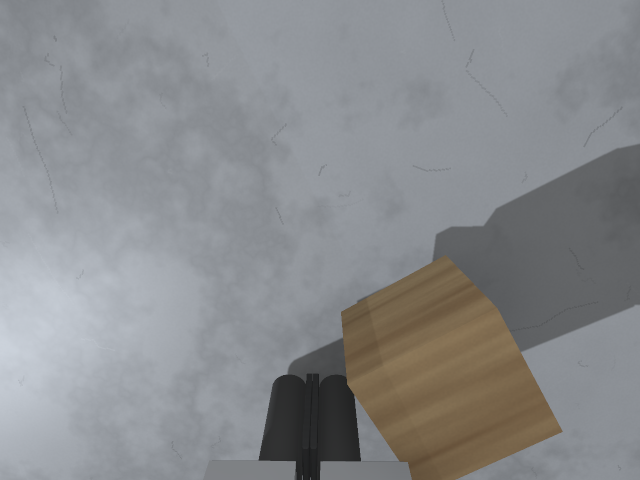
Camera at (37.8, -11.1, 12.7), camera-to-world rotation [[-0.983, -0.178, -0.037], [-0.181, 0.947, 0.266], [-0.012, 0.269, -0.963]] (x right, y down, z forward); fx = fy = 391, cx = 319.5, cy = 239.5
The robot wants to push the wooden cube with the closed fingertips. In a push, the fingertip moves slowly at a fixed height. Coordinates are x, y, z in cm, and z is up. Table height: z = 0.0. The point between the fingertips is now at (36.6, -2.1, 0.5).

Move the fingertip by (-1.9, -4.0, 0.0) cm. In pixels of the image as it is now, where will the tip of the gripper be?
(388, 300)

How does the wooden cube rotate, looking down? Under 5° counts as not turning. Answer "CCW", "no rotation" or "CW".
CW

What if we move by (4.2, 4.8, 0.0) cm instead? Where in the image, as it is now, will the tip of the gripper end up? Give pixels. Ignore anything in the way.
(185, 477)
